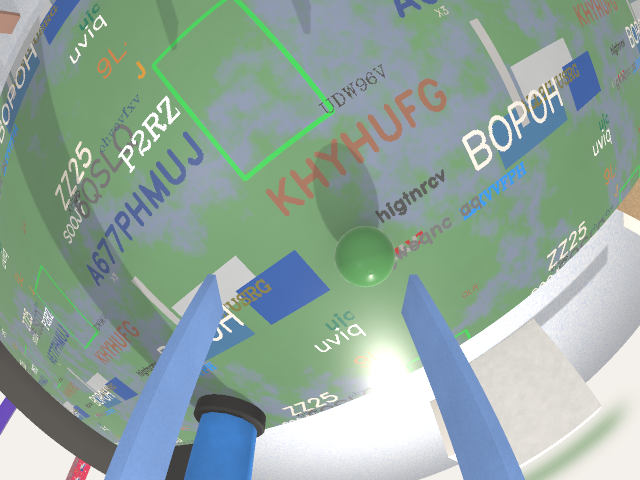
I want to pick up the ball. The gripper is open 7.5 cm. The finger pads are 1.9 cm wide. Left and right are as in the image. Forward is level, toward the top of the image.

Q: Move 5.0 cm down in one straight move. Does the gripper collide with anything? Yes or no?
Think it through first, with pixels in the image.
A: Path of the gripper's tip: (312, 296) to (312, 242)
Height above the table: 7.7 cm to 2.7 cm
After 4.1 cm, a finger hits the ball at (381, 264).
Answer: Yes
